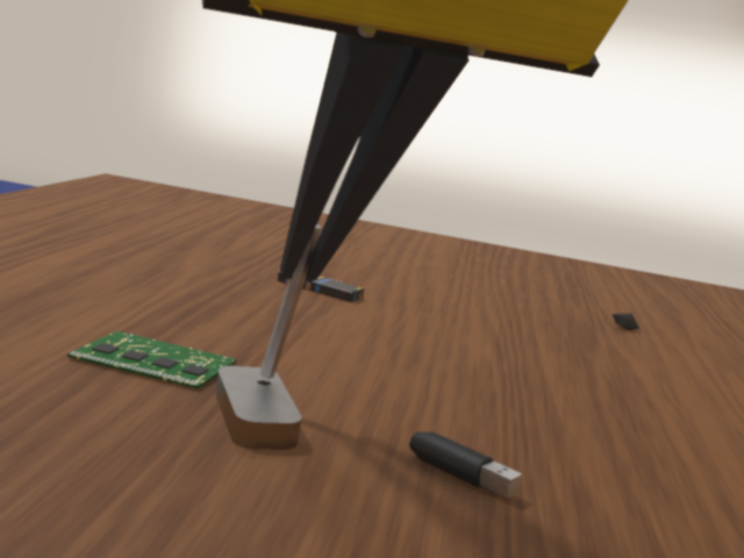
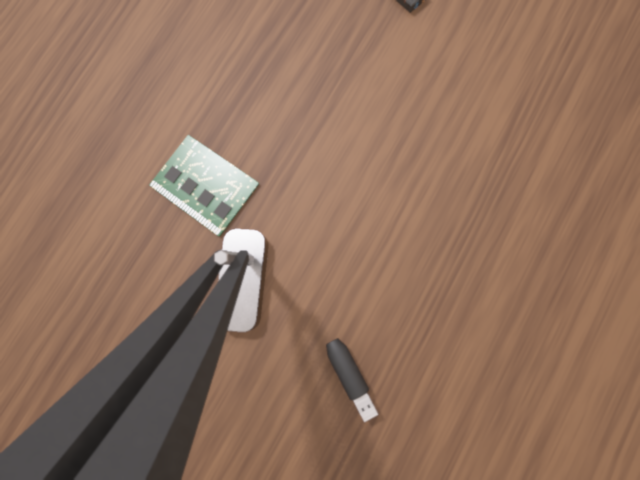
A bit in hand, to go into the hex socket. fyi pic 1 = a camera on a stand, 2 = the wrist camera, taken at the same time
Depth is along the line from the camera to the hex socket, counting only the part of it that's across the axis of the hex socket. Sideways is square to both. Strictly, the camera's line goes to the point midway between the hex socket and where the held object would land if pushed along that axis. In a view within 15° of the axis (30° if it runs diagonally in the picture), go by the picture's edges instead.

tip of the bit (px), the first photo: (266, 375)
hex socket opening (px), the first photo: (264, 382)
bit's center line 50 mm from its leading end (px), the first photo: (303, 260)
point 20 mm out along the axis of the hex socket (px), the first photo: (270, 334)
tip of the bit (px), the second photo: (249, 258)
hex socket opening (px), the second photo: (249, 260)
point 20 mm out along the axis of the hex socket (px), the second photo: (237, 256)
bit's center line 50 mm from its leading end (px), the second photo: (229, 257)
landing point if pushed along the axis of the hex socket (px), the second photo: (250, 258)
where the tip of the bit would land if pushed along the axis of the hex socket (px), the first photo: (265, 381)
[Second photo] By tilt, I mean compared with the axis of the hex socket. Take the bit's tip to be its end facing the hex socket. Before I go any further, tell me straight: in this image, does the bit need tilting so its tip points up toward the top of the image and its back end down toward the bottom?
No
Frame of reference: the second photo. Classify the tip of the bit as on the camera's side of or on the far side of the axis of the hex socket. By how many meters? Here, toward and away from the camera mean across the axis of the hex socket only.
camera's side, 0.0005 m
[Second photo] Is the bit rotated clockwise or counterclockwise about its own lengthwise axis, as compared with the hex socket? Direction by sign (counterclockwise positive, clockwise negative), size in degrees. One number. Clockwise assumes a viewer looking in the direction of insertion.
2.9
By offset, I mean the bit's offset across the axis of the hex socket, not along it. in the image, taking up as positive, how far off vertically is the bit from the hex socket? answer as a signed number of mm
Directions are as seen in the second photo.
+1.3 mm
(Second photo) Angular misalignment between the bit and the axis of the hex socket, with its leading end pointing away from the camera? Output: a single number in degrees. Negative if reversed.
9.1
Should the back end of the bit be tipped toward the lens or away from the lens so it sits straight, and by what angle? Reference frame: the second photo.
Away from the lens, 9.1°
